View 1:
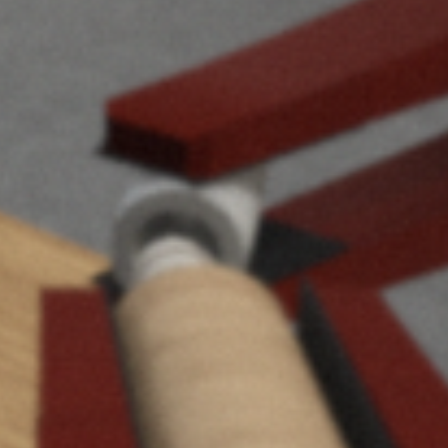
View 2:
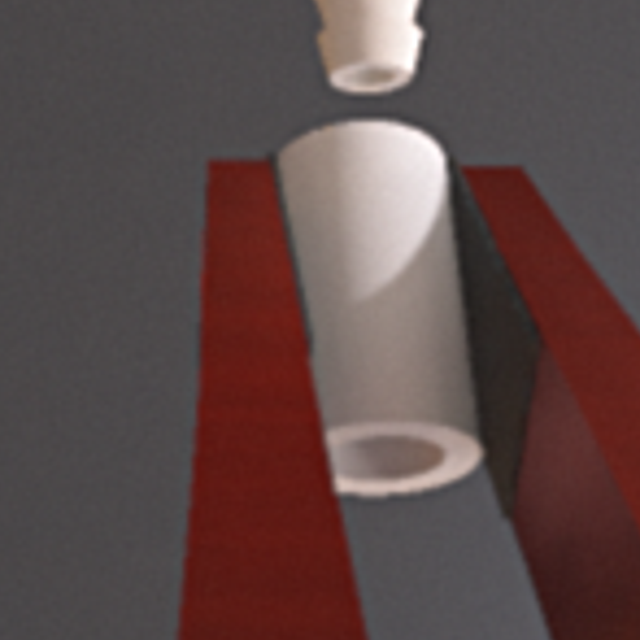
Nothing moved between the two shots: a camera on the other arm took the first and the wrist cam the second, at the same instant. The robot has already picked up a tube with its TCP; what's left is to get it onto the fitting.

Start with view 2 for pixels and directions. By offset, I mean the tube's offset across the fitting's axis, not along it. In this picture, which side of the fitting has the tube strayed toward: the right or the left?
It has strayed toward the left.

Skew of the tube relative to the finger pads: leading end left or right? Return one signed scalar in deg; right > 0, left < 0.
-1

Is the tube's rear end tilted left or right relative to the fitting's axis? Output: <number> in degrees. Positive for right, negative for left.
3

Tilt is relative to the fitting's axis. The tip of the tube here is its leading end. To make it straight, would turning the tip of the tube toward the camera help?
Yes

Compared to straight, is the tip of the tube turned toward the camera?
No

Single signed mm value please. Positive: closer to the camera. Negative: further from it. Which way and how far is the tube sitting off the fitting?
2

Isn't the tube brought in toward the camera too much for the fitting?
Yes
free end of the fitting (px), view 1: [171, 271]
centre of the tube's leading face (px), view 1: [175, 252]
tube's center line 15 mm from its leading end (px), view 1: [194, 202]
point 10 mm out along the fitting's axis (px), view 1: [159, 233]
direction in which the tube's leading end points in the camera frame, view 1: [-0.26, 0.42, -0.87]
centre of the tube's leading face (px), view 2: [357, 167]
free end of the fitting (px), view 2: [370, 77]
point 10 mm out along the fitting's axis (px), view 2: [374, 185]
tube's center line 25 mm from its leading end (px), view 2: [381, 443]
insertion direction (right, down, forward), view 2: [0.01, -0.96, 0.29]
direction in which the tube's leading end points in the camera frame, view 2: [0.01, -0.85, 0.53]
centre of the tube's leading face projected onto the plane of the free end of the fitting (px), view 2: [353, 70]
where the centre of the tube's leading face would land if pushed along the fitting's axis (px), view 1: [187, 287]

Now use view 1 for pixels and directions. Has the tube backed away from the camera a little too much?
Yes
